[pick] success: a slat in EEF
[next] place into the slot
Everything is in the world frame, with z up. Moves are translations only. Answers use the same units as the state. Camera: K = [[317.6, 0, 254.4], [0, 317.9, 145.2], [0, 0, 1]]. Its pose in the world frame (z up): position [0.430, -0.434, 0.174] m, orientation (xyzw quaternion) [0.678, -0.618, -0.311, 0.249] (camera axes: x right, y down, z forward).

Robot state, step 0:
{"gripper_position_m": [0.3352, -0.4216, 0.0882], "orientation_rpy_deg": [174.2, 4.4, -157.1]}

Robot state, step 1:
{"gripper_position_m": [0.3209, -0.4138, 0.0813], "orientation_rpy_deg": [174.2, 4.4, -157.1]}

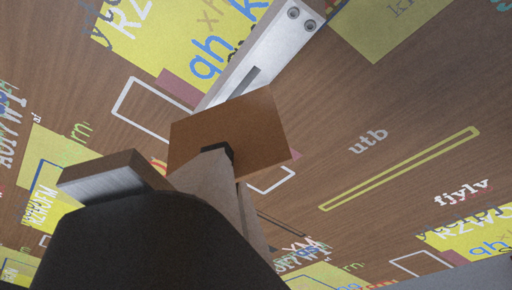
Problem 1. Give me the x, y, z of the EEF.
[0.3209, -0.4138, 0.0813]

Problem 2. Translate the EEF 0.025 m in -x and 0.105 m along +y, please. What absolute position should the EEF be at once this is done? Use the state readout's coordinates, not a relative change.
[0.2959, -0.3088, 0.0813]

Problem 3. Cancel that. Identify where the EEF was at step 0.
[0.3352, -0.4216, 0.0882]

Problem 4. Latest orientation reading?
[174.2, 4.4, -157.1]
